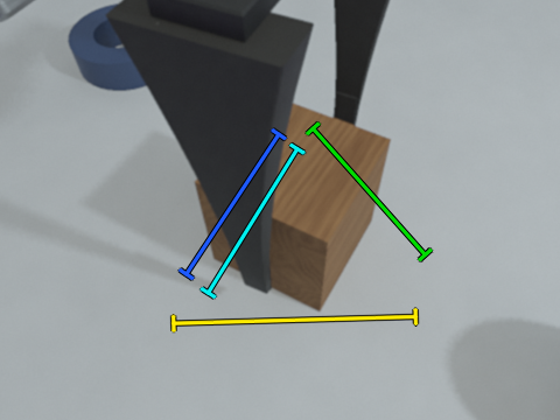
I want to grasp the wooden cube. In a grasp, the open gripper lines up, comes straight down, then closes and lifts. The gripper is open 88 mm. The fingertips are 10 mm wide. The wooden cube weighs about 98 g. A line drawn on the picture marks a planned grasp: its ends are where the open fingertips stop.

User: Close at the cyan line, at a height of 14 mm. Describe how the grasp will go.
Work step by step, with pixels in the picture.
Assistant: Open fingertips: (208, 292) and (297, 148)
Way in: clear.
The fingers overlap it by 40 mm from their tips.
Width at the pads: 54 mm
Once gripped, the pads press on it head-on.
Weight: about 98 g
Center of mass: (294, 204), 17 mm horizontally from the middle of where it's gripped
The pads can hold that.
Answer: It's held firmly, and lifts cleanly.
